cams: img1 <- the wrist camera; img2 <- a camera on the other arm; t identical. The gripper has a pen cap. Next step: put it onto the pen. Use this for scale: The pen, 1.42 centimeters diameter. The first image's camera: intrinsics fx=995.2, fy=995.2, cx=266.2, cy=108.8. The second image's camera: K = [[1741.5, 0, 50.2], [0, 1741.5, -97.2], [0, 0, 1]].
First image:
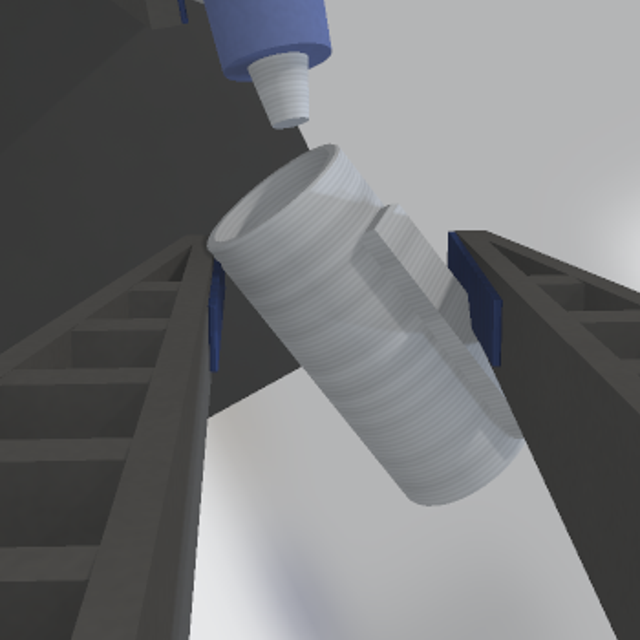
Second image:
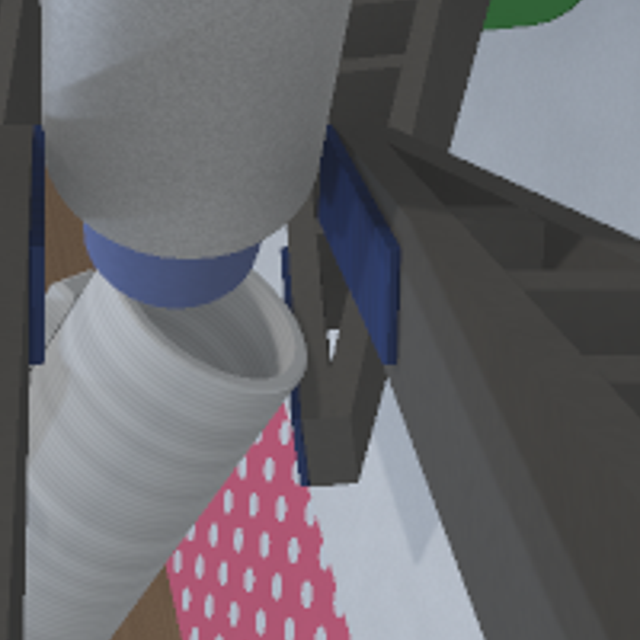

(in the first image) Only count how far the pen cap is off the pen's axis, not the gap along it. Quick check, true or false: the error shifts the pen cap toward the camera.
True

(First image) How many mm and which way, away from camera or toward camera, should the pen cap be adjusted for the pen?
3 mm away from the camera.

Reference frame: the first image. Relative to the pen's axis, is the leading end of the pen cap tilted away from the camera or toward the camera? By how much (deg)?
toward, 23°

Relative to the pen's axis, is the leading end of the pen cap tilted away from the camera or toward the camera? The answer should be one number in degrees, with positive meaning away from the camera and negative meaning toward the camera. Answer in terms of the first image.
-23

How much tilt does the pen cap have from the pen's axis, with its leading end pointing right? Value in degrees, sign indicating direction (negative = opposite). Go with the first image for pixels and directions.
-25

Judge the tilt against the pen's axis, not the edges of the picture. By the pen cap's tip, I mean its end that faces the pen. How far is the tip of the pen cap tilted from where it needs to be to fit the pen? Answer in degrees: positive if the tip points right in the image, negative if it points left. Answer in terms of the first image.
-25°

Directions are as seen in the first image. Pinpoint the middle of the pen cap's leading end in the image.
(271, 194)

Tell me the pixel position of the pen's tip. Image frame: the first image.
(290, 123)

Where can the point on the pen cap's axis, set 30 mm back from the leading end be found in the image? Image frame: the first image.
(432, 399)

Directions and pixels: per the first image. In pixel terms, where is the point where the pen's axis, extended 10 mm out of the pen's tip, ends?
(309, 209)

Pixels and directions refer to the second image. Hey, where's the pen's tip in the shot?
(167, 282)

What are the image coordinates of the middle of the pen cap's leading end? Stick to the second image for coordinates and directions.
(210, 304)

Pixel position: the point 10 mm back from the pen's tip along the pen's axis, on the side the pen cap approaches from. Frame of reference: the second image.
(161, 347)

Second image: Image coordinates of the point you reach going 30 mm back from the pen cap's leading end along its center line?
(40, 551)

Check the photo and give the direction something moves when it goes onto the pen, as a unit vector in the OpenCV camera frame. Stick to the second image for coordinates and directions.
[0.00, -0.68, -0.73]

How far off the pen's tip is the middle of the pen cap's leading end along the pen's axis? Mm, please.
8 mm

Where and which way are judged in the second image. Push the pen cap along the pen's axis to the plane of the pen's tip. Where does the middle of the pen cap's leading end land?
(217, 250)

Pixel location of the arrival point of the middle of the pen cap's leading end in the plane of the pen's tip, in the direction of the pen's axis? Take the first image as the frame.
(256, 124)

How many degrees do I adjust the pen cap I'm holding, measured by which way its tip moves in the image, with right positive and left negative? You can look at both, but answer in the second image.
-24°

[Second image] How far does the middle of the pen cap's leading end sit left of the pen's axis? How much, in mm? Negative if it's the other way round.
-4

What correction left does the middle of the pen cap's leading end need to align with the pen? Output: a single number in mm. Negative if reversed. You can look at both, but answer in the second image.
4
